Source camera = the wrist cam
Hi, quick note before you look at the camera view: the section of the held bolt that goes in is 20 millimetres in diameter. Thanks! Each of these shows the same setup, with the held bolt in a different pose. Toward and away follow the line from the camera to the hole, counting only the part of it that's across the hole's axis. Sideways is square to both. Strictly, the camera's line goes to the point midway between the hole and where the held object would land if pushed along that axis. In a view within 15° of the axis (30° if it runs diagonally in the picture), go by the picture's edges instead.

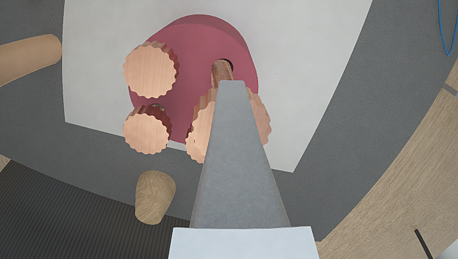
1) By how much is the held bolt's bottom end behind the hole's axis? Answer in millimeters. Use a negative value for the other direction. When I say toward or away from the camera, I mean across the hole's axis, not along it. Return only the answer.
0.0
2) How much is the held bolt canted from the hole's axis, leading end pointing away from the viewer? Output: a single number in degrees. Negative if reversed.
0

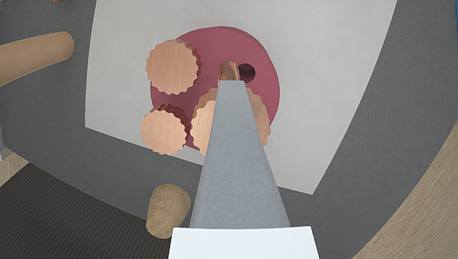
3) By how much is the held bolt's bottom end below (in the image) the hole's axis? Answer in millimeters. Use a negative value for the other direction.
-3.6
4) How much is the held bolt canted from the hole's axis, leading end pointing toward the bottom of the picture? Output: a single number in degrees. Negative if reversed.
-7

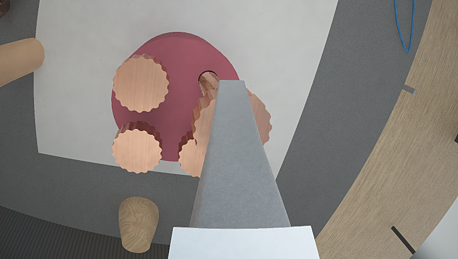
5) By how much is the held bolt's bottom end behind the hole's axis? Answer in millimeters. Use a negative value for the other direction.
+0.1
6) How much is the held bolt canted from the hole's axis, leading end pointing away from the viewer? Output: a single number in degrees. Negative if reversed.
0

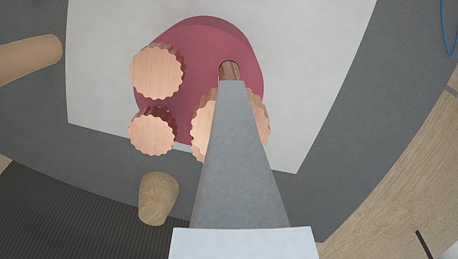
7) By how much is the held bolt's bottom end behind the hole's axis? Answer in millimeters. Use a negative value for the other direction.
0.0
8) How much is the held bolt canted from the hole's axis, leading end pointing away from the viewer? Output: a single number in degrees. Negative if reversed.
0

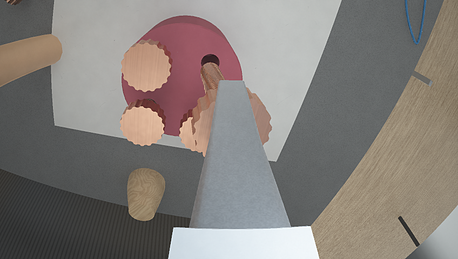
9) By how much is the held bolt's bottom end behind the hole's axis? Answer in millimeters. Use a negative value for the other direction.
+0.4

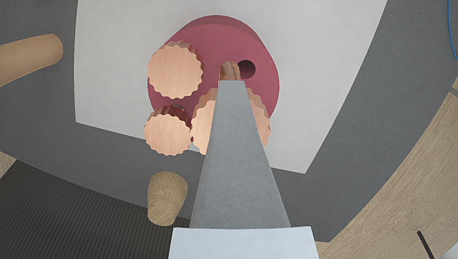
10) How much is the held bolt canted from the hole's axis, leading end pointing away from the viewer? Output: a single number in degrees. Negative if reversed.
0

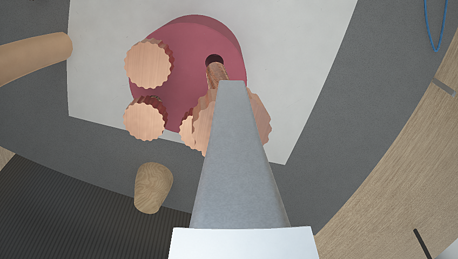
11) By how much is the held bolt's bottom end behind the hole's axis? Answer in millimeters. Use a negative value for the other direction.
-0.5
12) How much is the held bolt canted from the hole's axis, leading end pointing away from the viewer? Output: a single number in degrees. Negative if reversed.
+1

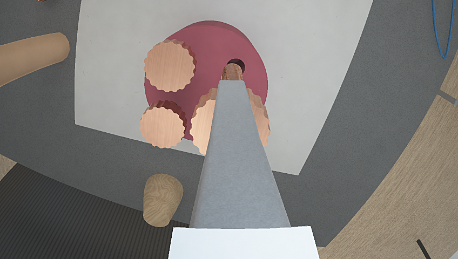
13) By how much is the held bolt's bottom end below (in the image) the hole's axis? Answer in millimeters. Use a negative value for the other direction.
-0.1
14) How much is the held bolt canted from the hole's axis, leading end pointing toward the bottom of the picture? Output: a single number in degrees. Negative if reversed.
-2
